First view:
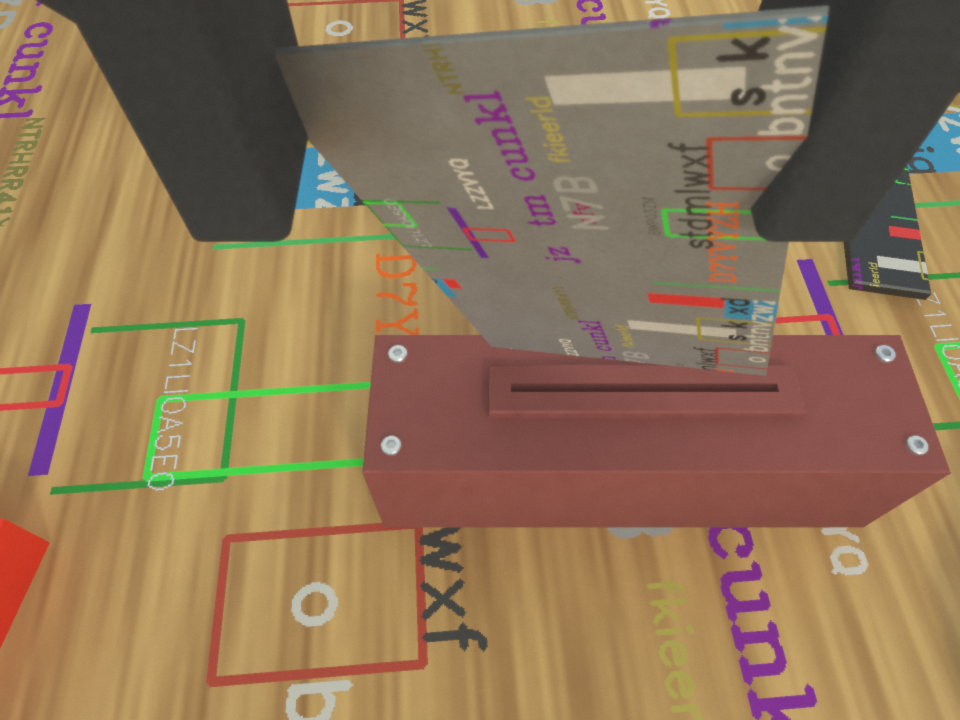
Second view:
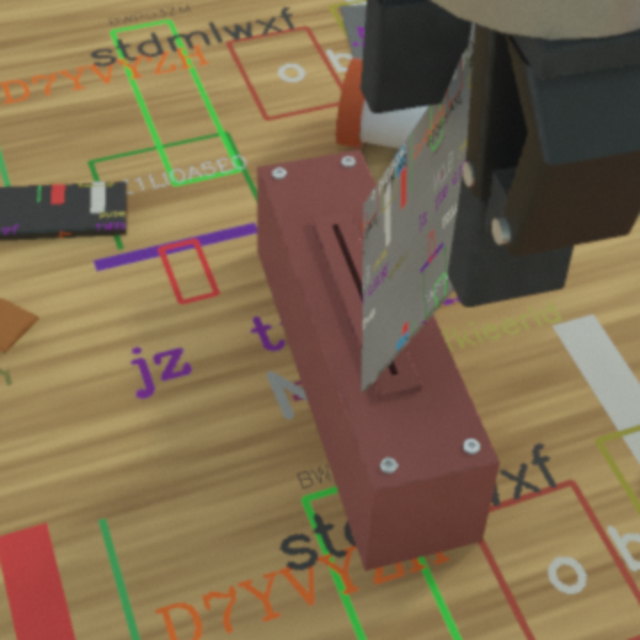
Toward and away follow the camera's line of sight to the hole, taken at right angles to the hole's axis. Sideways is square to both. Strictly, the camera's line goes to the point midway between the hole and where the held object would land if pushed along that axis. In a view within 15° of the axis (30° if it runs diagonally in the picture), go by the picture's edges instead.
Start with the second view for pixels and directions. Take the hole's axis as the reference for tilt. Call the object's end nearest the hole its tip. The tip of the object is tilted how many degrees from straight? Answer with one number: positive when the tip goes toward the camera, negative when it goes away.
-14°

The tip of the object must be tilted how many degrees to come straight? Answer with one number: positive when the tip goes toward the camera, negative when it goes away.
+14°

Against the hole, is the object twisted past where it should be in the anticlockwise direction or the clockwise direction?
clockwise

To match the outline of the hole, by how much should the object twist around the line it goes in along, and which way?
Anticlockwise, 15°.

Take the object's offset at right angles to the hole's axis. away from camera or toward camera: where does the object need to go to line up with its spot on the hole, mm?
away from camera, 7 mm

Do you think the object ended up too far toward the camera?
Yes

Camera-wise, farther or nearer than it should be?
Nearer

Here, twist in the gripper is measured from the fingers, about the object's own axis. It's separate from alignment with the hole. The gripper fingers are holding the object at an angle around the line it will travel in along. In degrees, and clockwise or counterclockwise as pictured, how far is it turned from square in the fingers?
13 degrees, clockwise

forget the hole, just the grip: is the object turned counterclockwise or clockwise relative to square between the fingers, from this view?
clockwise

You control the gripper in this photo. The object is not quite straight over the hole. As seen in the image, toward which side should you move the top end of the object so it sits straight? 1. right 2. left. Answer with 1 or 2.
2

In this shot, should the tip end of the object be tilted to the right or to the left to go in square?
It should be tilted to the right.

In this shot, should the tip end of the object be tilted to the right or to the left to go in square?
It should be tilted to the right.
